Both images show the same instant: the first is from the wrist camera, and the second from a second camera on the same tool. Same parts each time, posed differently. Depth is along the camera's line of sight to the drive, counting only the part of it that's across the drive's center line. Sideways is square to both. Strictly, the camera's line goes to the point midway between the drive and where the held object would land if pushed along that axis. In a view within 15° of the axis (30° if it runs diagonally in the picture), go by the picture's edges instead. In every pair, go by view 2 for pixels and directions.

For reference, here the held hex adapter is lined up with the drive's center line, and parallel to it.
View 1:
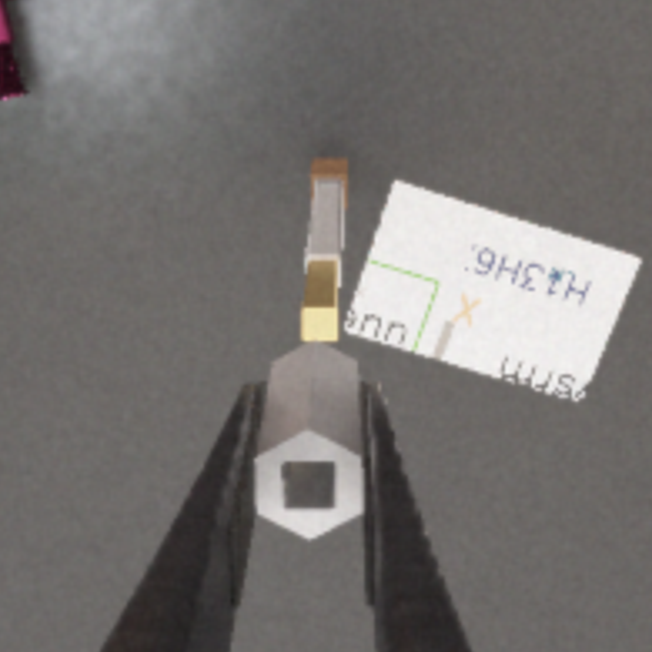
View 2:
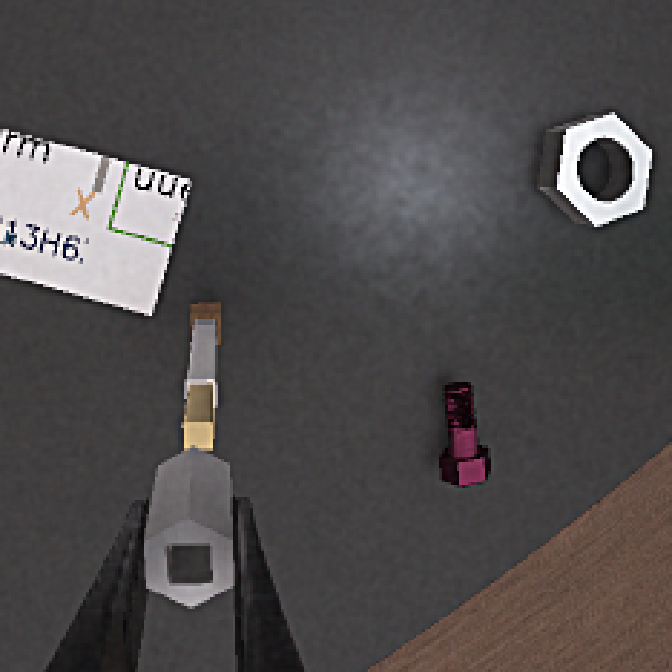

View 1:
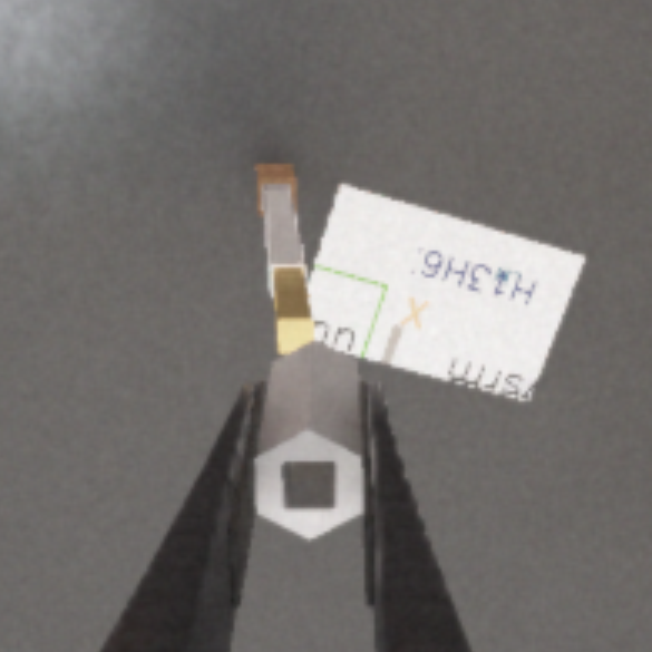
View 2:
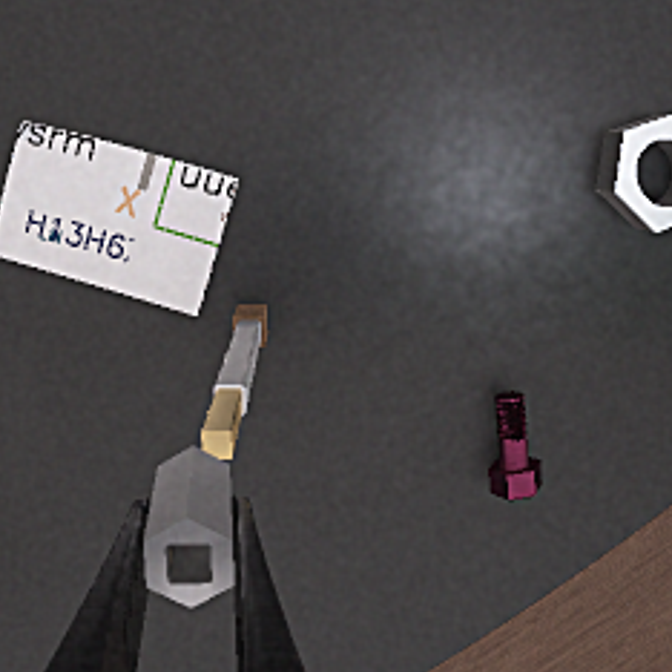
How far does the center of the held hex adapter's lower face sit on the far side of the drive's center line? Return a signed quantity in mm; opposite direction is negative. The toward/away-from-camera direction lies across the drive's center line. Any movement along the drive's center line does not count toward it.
0.6
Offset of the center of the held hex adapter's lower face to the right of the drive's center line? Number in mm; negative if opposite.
-2.0
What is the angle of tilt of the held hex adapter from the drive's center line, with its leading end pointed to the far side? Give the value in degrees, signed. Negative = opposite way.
2
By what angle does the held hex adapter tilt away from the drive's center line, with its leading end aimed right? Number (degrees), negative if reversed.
-5
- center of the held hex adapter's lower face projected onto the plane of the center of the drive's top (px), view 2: [207, 444]
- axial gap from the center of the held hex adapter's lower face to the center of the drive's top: 21.8 mm

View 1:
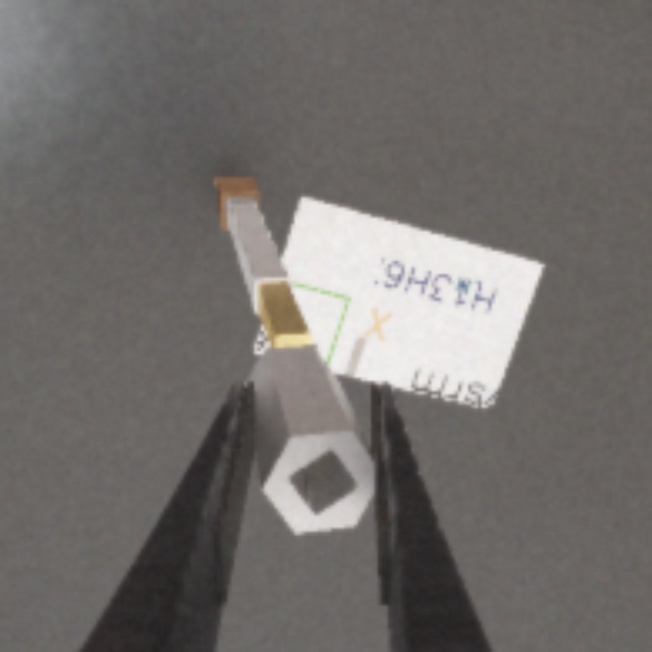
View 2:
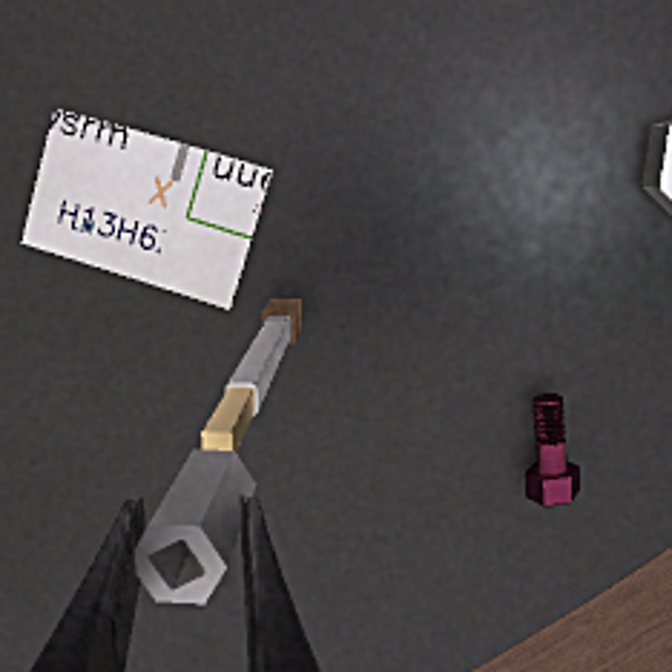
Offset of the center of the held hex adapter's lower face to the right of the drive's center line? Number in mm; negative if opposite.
2.9
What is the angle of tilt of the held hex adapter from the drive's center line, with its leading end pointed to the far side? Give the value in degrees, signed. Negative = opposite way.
0
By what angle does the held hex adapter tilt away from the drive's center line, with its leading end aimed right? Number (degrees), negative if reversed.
0
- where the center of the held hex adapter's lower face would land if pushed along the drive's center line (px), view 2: [230, 450]
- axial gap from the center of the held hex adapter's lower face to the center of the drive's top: 17.1 mm

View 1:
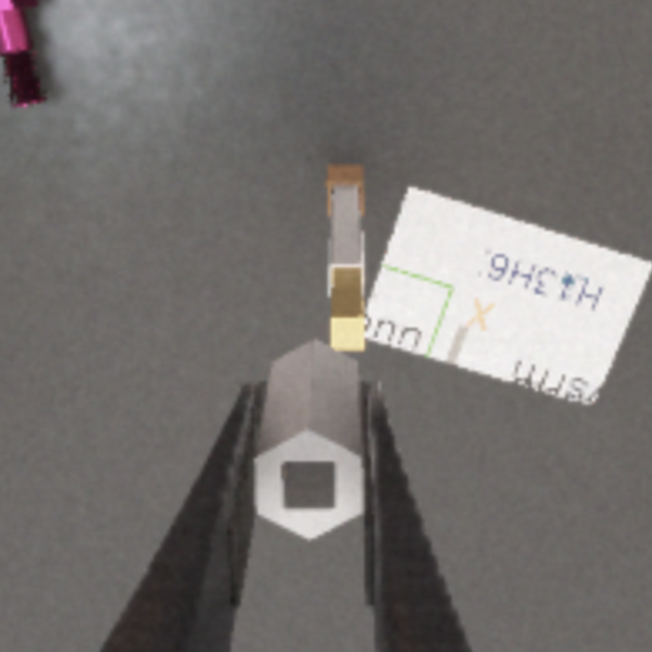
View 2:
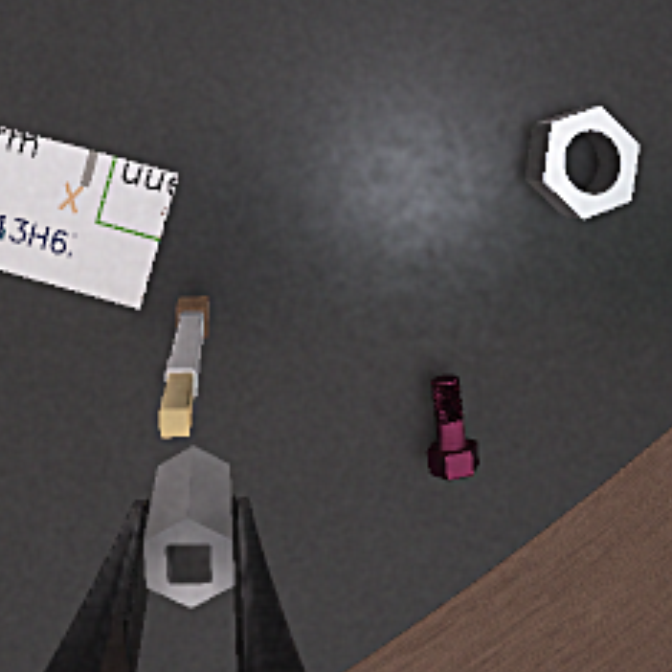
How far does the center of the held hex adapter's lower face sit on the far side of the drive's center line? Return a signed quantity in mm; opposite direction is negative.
1.6
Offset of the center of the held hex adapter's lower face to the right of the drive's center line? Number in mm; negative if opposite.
5.6
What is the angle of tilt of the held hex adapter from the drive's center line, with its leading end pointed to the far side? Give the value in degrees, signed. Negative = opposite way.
0
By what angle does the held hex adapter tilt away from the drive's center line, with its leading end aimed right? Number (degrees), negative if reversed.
0
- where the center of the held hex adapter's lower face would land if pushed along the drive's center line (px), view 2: [198, 433]
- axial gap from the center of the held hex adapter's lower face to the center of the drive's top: 29.6 mm
